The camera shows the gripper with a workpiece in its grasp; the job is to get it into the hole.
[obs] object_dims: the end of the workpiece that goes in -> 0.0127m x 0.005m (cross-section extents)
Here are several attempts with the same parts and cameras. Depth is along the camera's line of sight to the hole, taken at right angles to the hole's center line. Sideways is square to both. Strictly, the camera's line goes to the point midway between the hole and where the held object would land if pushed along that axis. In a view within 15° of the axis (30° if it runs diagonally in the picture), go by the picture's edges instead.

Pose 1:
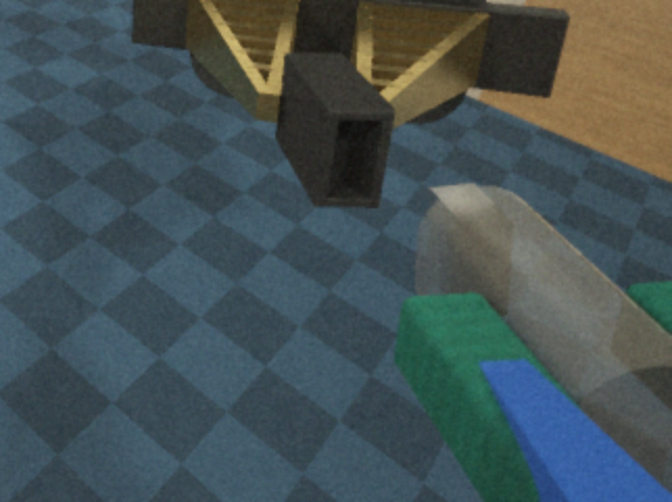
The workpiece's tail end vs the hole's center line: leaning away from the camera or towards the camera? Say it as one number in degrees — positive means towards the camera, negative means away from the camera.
0

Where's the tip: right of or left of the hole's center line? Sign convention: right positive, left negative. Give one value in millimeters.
4.5

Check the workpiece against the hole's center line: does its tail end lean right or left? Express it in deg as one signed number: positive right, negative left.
1

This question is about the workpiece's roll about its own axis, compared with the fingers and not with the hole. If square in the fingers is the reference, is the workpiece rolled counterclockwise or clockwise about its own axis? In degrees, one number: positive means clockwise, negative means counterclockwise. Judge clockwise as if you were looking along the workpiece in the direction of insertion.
-6

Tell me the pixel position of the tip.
(448, 227)

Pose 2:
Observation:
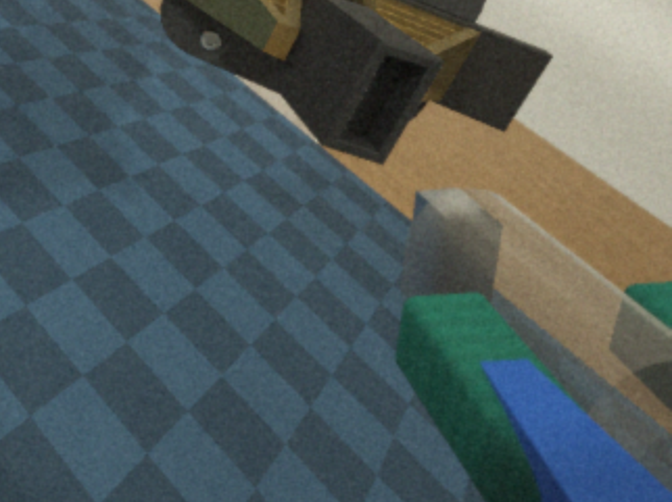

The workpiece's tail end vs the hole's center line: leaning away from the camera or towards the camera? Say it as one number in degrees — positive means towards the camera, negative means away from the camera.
1

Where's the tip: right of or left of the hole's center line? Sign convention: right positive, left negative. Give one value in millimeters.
-7.2

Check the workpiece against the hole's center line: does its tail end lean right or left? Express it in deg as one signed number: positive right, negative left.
3

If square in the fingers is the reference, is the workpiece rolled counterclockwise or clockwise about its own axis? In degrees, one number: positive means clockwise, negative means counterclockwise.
0

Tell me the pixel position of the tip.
(429, 232)

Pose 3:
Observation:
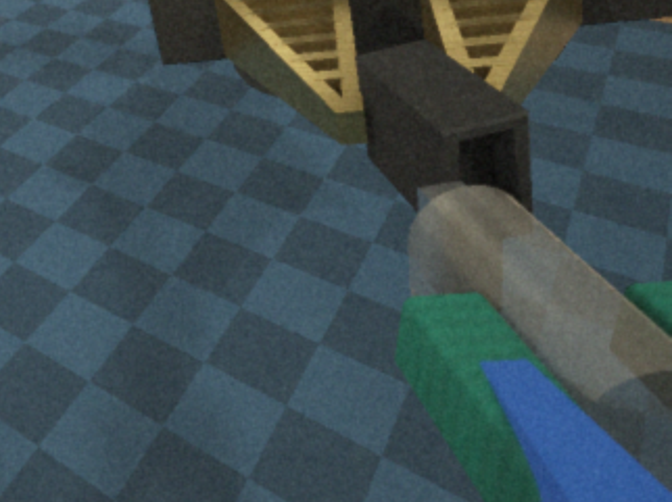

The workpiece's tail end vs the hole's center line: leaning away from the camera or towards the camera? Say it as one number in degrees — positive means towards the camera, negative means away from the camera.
0

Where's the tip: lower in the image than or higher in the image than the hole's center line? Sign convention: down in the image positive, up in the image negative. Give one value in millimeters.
7.8

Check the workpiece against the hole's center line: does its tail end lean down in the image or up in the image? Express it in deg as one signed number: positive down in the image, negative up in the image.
0

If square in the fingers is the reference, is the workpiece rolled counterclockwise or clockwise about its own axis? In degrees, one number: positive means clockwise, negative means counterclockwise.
-8

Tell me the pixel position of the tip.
(438, 225)

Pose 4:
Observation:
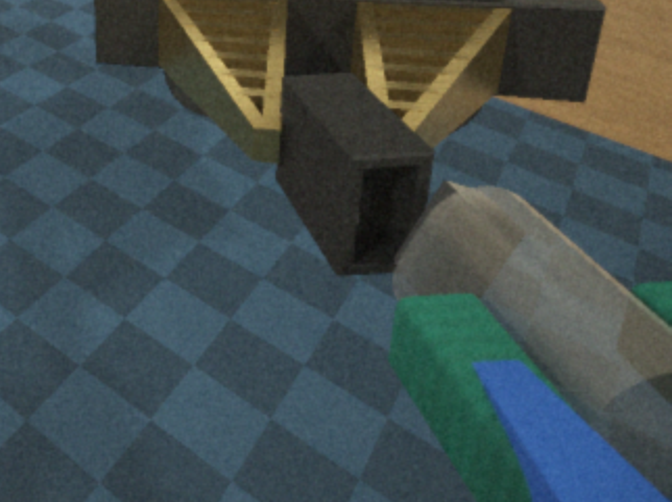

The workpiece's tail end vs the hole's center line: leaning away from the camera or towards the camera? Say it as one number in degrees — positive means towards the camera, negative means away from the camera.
0

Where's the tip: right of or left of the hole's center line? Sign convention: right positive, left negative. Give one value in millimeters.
3.9

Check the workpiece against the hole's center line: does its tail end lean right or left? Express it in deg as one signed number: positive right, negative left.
0

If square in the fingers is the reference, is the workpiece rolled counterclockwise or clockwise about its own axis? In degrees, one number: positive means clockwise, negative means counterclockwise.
23

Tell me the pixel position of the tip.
(434, 225)

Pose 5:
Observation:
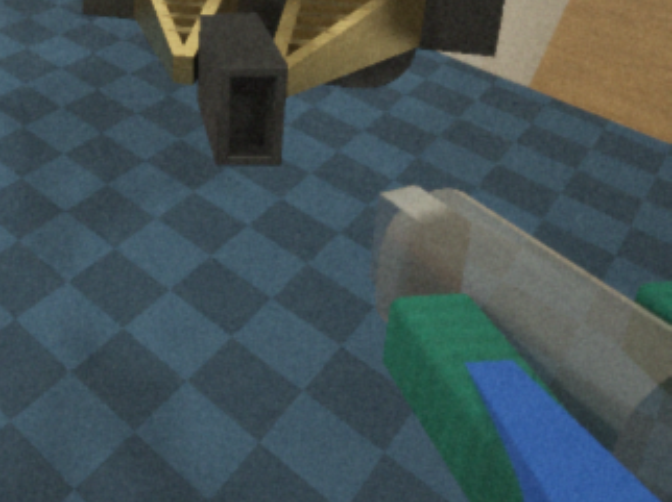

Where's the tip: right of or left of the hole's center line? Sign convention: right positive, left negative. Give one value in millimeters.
9.6

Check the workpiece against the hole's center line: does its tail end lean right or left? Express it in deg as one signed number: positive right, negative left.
19

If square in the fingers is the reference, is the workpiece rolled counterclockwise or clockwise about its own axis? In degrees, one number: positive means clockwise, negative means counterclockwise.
0

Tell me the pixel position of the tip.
(390, 231)
